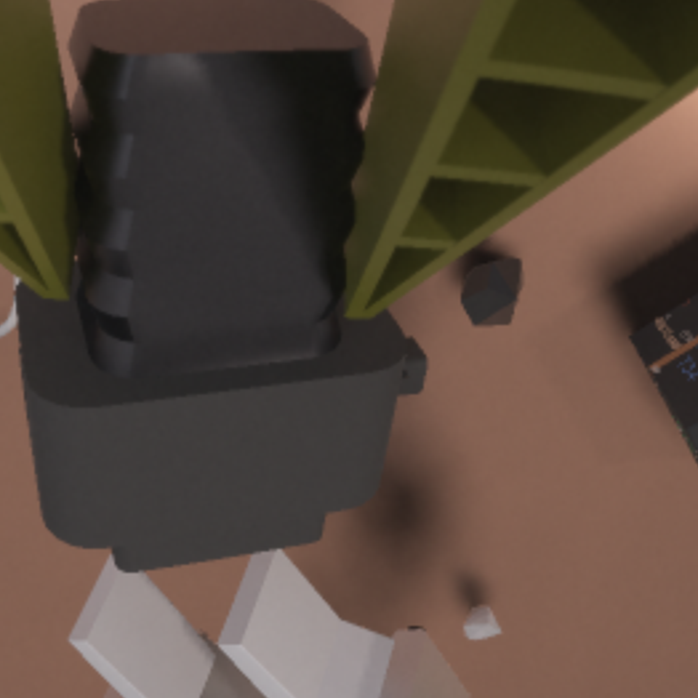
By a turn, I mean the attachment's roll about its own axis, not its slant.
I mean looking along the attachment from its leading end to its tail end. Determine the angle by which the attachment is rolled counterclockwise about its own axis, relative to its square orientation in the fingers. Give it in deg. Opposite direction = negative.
-17

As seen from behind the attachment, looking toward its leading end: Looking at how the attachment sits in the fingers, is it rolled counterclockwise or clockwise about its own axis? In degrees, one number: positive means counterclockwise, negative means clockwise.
17
